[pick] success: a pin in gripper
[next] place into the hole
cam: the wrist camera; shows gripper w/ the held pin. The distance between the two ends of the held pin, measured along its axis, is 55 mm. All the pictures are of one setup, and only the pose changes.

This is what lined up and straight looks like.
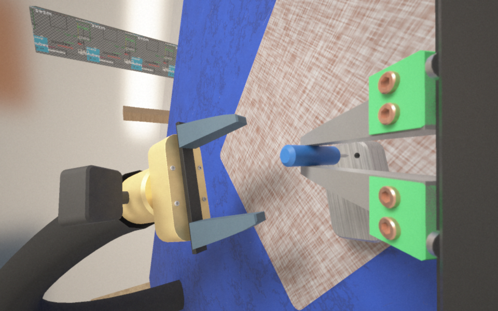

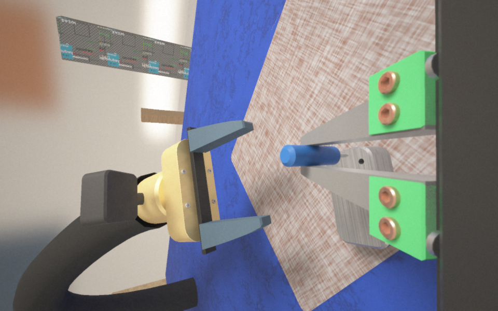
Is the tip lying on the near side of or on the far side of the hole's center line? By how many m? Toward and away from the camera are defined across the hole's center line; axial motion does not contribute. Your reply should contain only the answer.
0.000 m
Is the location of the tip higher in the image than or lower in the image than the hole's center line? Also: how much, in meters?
0.004 m higher
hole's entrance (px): (361,161)

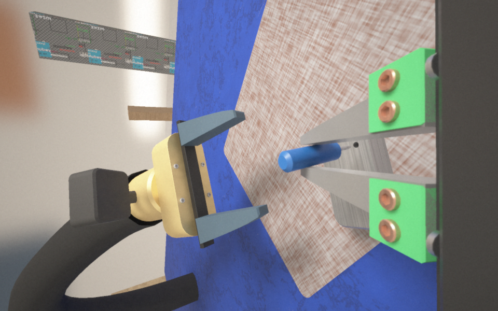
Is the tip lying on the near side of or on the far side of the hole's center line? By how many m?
0.003 m to the near side
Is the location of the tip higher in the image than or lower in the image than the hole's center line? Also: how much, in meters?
0.001 m lower
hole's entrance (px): (355,144)

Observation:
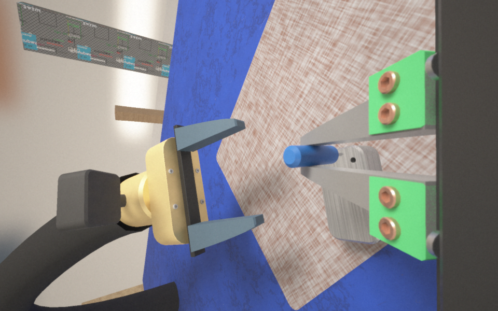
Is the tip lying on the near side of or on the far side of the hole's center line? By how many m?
0.000 m
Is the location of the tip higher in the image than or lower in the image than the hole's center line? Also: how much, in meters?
0.004 m higher
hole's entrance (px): (353,160)

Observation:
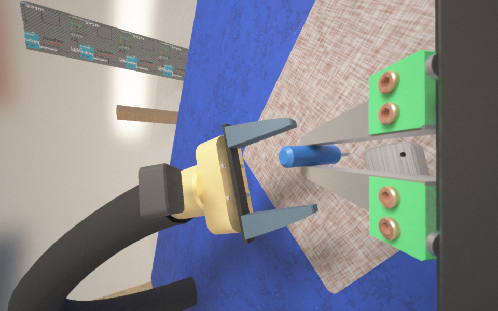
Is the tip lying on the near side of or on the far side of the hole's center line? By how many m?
0.007 m to the far side
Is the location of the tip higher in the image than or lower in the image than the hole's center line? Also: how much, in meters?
0.000 m
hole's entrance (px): (402,154)

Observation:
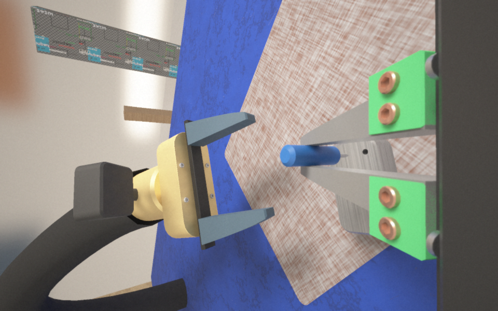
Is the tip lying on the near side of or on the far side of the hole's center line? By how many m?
0.001 m to the far side
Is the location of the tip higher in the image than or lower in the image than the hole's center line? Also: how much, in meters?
0.003 m lower
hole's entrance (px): (365,151)
